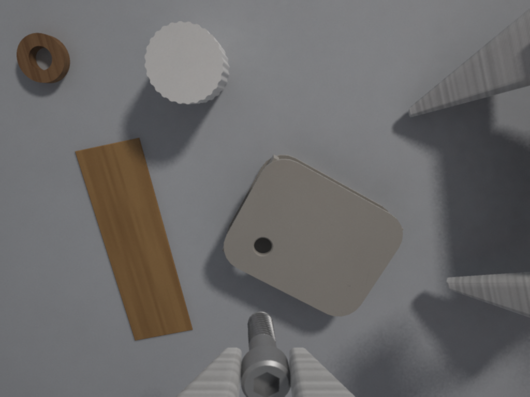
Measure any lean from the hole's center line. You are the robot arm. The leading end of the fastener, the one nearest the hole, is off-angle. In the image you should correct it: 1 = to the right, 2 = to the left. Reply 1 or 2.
1
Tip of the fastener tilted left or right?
Left
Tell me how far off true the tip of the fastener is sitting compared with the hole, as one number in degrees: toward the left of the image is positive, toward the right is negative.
4°
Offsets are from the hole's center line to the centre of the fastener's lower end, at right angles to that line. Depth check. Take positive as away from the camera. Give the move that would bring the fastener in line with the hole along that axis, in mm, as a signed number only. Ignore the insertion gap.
+1
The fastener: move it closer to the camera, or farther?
Farther
